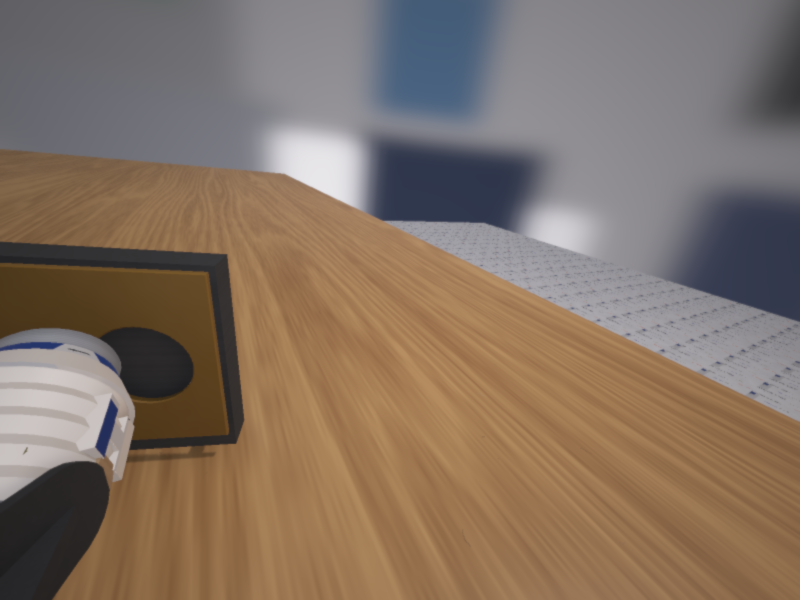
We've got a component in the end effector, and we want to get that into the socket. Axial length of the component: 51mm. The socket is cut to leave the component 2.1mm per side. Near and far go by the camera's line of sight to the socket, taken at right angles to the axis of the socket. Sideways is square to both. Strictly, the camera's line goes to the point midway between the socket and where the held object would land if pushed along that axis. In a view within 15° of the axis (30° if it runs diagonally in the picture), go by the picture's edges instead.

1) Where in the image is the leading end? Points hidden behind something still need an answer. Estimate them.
(59, 363)
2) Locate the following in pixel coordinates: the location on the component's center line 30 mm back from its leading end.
(11, 455)
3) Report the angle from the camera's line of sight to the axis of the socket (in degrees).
43°
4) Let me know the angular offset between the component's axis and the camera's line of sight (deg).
47°
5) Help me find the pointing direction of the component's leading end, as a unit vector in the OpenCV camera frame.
[-0.39, -0.58, 0.71]
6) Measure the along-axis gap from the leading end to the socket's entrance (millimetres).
16.8 mm
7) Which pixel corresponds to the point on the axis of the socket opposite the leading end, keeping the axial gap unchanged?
(115, 397)
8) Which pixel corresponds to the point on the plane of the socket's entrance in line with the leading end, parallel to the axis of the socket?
(95, 335)
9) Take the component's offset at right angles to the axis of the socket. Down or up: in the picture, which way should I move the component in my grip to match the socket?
down
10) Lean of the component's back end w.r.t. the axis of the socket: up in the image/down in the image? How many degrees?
down, 18°
